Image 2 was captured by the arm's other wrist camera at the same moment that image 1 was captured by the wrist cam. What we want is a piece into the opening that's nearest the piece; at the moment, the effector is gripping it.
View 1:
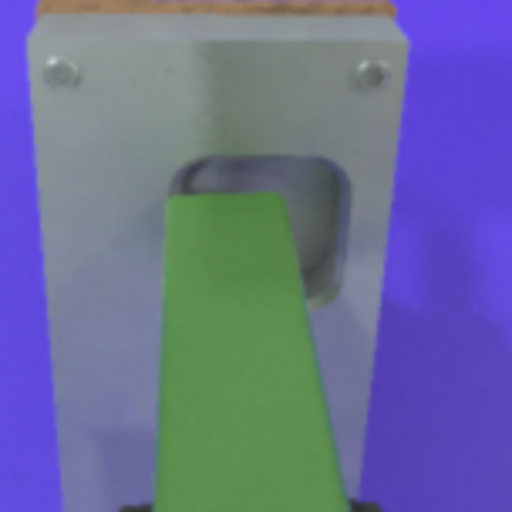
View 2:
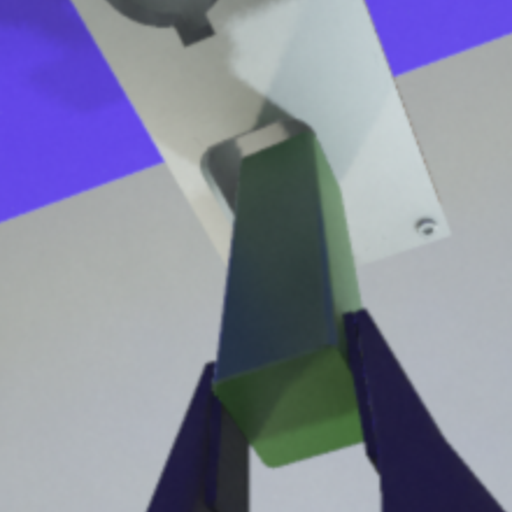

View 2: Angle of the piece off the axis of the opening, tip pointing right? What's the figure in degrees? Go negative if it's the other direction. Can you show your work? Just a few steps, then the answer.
Tip at (291, 175)
50 mm back along its center line: (296, 317)
If it were straight, that would be at (304, 324)
The difference has a component of 7.5 px left
At about 5.56 px/mm, that's 7.5 / 5.56 = 1.3 mm
Its rear end leans asin(1.3 / 50) = 1° that way, so its tip points right
Answer: +1
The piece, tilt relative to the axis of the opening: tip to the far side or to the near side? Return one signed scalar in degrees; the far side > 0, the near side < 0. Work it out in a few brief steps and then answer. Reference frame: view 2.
If it were straight, the piece would be seen about 32° from end-on
It's seen about 30° from end-on
Its rear end leans 32 - 30 = 2° to the near side, so its tip points to the far side
Answer: +2
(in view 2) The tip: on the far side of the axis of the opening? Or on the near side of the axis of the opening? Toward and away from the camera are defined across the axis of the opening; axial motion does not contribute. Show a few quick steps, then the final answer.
View 2: tip at (291, 175), opening at (270, 180)
View 1: tip at (226, 243), opening at (258, 237)
Let g be the gap along the axis, d the offset away from view 2's camera, and s the offset to the right in view 2
s ≈ 5.3 mm
In view 2 it looks -1.1 mm out along the axis: 0.54 g + 0.84 d - 0.03 s = -1.1
In view 1 it looks 0.4 mm out along the axis: 0.5 g - 0.76 d - 0.41 s = 0.4
Solving: g = 1.7 mm, d = -2.2 mm
Answer: near side
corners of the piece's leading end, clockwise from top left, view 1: (165, 194), (285, 190), (283, 289), (170, 293)
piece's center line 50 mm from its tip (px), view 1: (243, 464)
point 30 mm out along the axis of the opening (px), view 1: (272, 340)
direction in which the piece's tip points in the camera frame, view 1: [-0.01, -0.45, 0.89]
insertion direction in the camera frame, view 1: [0.01, -0.41, 0.91]
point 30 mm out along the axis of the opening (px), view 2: (273, 256)
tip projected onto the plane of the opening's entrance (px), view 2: (290, 171)
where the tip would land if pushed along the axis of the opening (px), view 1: (225, 238)
